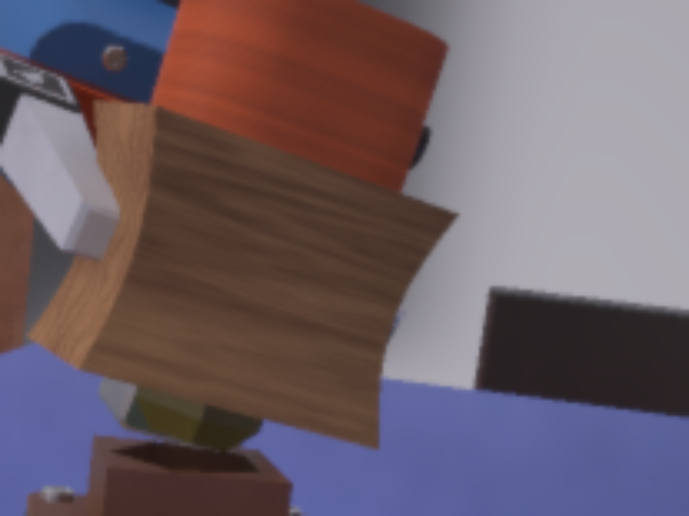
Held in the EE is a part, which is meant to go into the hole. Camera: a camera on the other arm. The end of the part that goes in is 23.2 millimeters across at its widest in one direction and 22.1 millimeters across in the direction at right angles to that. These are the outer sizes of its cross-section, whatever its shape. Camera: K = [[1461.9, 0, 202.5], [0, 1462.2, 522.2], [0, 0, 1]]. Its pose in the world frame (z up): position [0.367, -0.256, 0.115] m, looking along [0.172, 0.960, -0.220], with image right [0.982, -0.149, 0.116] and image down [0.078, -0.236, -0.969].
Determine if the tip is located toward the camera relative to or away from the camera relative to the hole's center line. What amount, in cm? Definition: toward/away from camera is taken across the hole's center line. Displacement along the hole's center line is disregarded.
Can't tell exactly from this view: probably between 0.10 cm toward and 1.30 cm away. I'd look again from closer, or from another side.
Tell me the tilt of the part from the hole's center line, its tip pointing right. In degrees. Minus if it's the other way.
-11
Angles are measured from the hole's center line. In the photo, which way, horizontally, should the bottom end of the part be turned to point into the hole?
Right
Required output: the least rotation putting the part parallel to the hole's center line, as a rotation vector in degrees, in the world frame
[1, -11, 0]
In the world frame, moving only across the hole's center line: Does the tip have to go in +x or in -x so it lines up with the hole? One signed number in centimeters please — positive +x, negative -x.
-0.05
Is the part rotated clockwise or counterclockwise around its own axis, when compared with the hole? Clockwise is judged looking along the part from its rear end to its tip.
counterclockwise
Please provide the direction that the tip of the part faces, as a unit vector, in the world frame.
[-0.19, -0.01, -0.98]
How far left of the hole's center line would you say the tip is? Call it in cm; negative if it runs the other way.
0.05
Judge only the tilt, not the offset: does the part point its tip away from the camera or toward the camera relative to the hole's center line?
toward
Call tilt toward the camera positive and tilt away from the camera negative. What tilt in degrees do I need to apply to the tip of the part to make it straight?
-2°
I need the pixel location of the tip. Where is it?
[187, 438]
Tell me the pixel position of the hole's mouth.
[188, 457]
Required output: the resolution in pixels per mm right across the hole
5.7
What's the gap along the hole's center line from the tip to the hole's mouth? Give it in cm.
0.24 cm
